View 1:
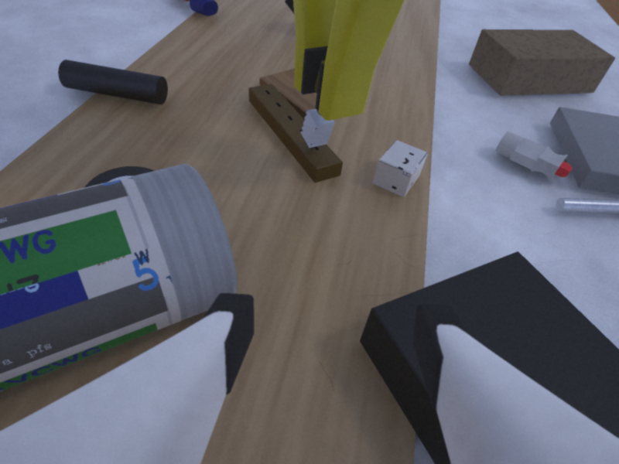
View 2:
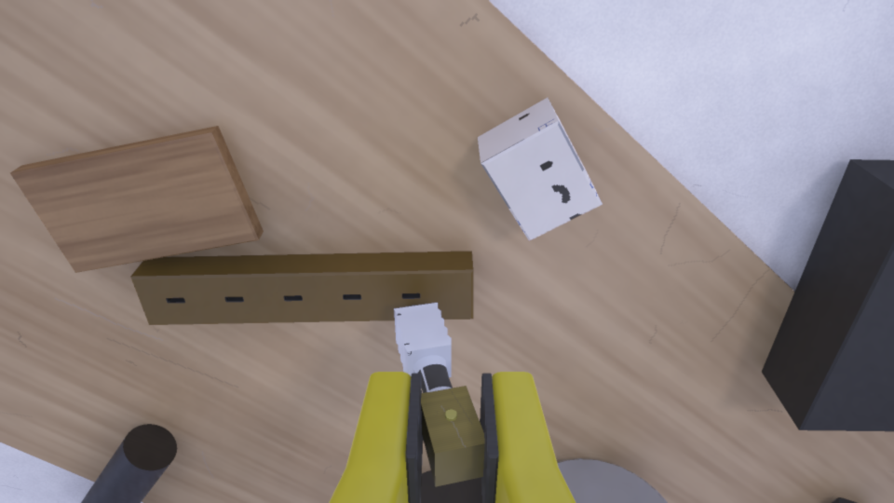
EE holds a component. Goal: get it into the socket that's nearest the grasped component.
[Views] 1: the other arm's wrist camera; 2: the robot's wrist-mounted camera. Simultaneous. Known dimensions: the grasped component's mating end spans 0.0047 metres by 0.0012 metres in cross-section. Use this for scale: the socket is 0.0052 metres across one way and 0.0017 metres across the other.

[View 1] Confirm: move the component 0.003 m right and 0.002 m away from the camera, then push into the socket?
No. Swing the component's rear end 8° left and 11° away from the camera, pivoting on its leading end. Then make that move, and push it straight in.
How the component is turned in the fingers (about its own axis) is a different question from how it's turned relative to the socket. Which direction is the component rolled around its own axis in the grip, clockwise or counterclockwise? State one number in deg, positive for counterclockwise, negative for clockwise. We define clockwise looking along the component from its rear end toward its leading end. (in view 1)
0
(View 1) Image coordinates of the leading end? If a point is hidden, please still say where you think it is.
(311, 147)
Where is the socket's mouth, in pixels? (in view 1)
(315, 147)
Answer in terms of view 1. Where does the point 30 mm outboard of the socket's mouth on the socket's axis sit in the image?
(321, 102)
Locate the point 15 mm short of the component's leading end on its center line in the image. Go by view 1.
(316, 130)
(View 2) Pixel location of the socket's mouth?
(411, 296)
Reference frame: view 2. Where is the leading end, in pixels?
(411, 305)
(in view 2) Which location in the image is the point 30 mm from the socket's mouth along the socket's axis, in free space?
(404, 368)
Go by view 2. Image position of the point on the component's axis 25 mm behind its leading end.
(428, 362)
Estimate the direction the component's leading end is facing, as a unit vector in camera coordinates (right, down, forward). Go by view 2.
[-0.23, -0.51, 0.83]
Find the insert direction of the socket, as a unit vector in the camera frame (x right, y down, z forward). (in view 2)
[0.00, -0.53, 0.84]
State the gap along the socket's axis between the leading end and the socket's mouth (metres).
0.000
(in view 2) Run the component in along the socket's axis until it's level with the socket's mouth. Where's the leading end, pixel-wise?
(411, 304)
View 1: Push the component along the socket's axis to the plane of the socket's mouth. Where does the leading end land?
(311, 148)
